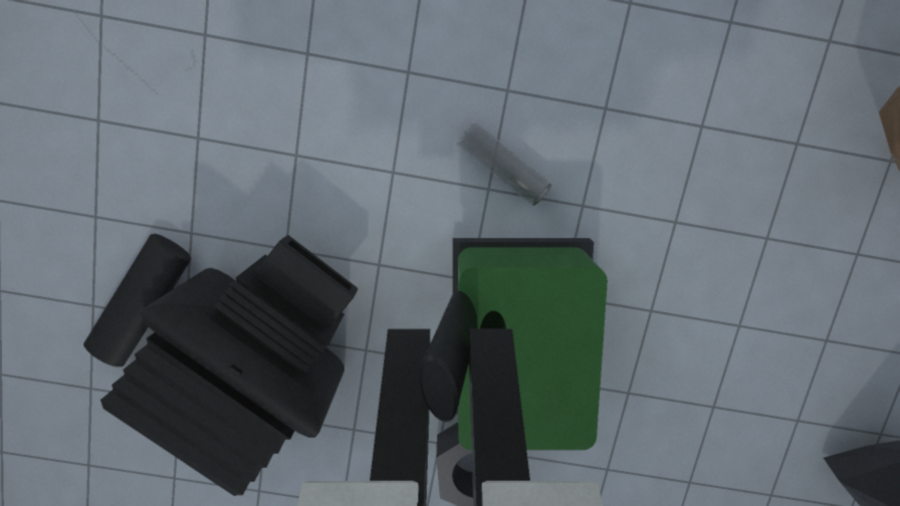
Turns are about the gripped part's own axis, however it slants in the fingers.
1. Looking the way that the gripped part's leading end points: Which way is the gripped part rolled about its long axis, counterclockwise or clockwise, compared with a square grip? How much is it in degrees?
14° counterclockwise
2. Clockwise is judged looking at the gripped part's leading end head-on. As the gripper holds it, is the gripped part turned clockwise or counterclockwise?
Clockwise
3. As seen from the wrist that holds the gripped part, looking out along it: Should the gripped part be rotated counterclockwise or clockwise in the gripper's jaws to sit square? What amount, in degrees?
14° clockwise
